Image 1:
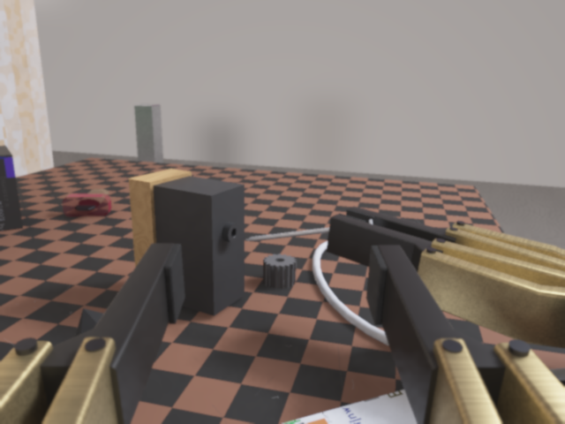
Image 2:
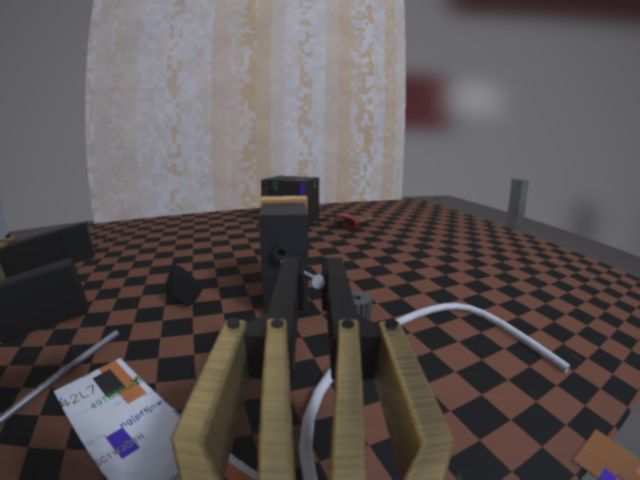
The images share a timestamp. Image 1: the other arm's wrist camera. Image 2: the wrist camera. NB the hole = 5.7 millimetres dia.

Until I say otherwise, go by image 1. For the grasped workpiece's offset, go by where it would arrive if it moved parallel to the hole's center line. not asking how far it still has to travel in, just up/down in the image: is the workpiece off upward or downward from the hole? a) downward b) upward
a
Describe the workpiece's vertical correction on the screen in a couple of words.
Move it up
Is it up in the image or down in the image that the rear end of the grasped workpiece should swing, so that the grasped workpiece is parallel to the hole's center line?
Down
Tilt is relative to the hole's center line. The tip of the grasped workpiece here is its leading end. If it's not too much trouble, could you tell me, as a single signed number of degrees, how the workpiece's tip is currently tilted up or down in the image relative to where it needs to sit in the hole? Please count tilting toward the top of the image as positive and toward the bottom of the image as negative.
-18°
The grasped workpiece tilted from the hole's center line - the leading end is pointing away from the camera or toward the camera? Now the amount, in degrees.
Toward, 8°
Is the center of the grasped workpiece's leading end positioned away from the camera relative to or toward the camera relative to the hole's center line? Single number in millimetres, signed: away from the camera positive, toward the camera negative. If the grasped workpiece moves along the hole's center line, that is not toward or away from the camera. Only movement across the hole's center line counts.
1.0
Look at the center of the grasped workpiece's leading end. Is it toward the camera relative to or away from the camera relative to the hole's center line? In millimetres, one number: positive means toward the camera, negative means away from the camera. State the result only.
-1.0
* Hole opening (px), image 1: [233, 233]
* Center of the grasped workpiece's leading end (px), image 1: [245, 240]
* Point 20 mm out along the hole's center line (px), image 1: [261, 238]
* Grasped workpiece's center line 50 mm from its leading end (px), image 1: [325, 230]
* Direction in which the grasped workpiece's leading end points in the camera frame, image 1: [-0.95, 0.12, 0.29]
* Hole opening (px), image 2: [281, 252]
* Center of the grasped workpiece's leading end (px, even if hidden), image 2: [281, 261]
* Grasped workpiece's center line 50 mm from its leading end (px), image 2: [301, 272]
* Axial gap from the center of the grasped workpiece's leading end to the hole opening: 8.7 mm
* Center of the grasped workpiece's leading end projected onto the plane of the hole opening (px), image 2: [281, 256]
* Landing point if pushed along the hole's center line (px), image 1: [233, 237]
